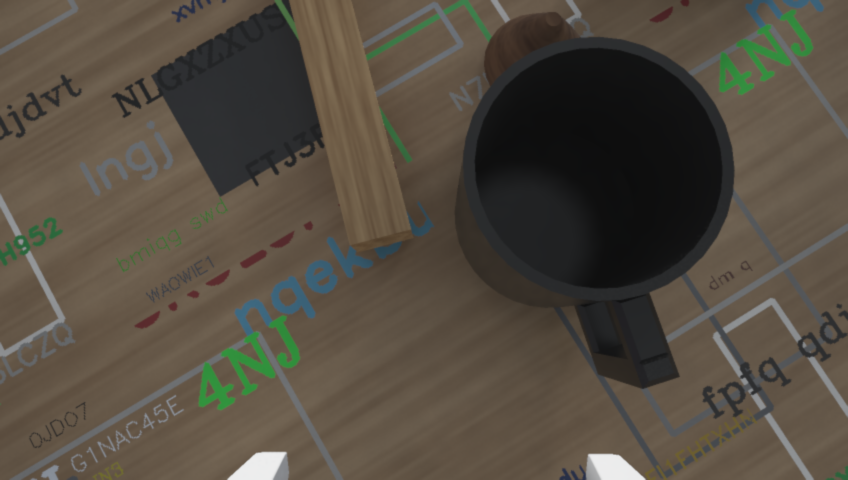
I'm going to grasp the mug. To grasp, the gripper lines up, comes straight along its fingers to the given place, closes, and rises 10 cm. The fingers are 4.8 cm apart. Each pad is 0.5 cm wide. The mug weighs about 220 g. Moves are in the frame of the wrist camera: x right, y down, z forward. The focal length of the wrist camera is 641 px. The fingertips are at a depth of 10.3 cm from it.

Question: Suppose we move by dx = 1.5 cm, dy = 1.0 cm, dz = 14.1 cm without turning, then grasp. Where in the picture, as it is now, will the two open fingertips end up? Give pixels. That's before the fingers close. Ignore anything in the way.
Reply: [404, 361] and [530, 362]

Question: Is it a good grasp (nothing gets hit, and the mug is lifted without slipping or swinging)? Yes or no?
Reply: No

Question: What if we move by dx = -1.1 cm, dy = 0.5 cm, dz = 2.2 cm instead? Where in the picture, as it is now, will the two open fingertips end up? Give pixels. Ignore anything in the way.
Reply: [252, 449] and [499, 450]
